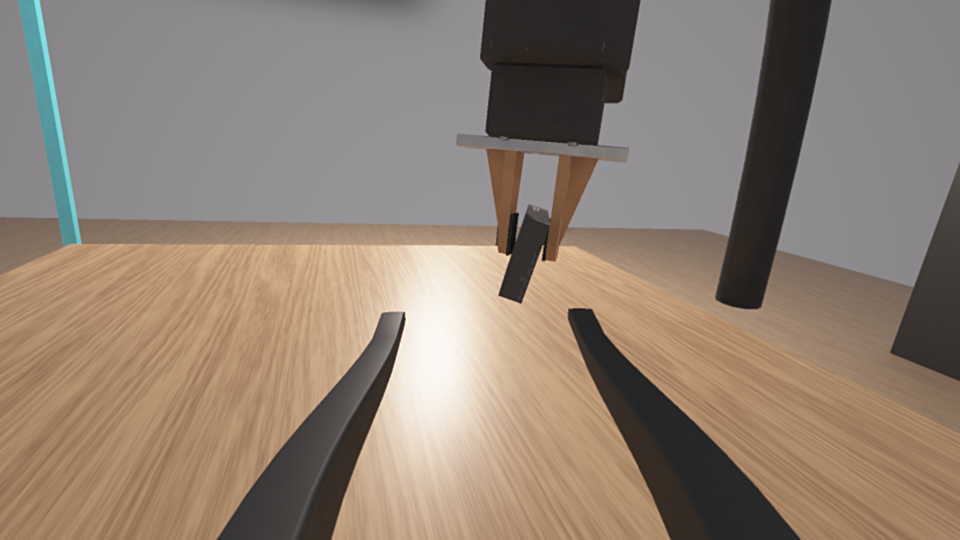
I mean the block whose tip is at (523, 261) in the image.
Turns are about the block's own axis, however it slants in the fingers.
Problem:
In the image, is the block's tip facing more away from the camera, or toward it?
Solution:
Toward
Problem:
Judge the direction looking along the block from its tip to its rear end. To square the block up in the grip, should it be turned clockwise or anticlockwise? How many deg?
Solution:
Anticlockwise, 12 deg
